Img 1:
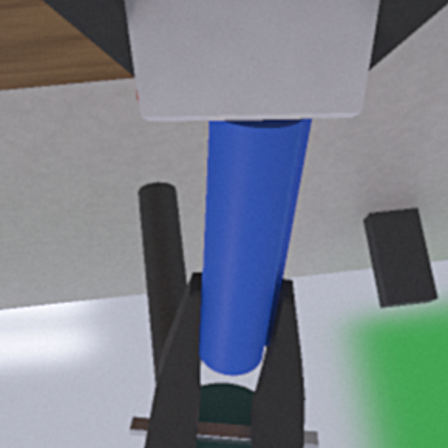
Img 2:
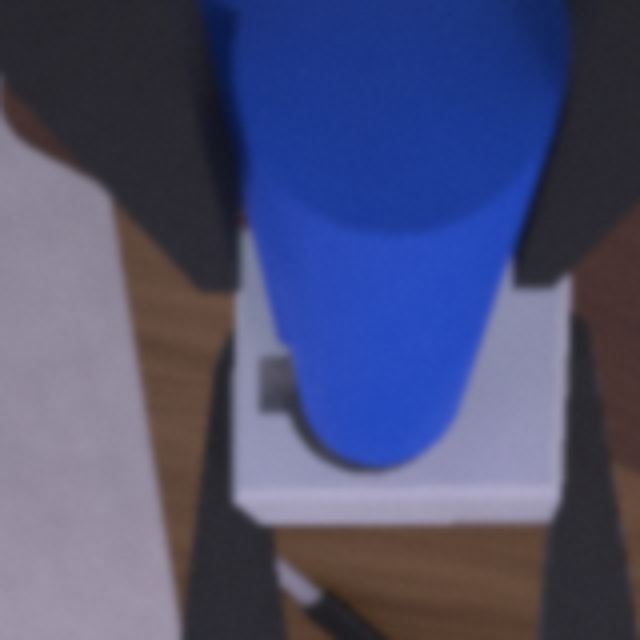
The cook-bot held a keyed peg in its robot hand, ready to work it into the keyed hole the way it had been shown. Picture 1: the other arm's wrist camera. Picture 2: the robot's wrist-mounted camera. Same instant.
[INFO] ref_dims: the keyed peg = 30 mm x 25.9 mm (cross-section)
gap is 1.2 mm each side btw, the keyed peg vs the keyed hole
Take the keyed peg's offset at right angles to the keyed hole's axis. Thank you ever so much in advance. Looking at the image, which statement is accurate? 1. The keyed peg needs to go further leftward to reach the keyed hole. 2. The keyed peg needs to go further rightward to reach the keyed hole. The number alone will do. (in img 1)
2
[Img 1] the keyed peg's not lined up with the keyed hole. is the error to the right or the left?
to the left
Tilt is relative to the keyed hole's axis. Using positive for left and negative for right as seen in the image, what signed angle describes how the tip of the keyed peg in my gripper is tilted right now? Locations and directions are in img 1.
-5°
